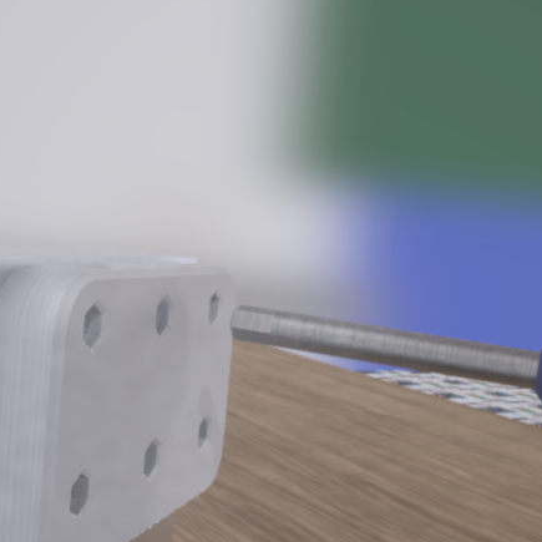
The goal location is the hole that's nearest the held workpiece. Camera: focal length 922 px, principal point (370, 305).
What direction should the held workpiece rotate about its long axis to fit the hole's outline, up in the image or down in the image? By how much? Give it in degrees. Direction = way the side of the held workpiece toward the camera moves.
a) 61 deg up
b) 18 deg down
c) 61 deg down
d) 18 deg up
b
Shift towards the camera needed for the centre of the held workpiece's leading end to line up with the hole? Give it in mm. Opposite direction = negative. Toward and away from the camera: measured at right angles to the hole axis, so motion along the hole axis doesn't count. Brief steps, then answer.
Tip at (236, 321), hole at (164, 316)
Gap along the axis ≈ 14.9 mm
Pushed straight in, it lands at (175, 314)
Its miss has a component of 10.7 px farther from the camera
Scale that way ≈ 1.7 px/mm
Offset = 10.7 / 1.7 = 6.3 mm
So: +6.3
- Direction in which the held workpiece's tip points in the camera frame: [-0.96, -0.15, 0.22]
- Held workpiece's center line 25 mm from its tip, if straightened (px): (340, 334)
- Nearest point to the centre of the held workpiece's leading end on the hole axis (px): (226, 323)
